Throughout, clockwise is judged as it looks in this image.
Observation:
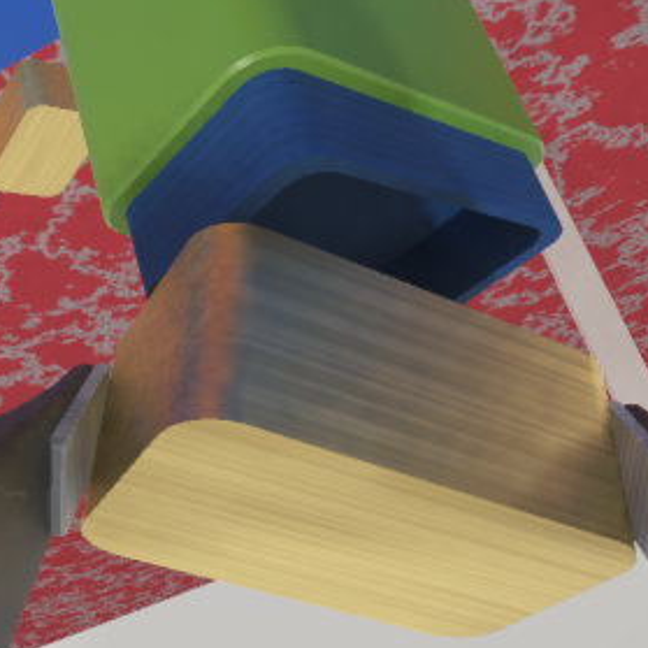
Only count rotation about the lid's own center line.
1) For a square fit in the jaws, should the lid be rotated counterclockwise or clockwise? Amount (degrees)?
25 degrees counterclockwise
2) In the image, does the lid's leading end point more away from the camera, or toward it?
away
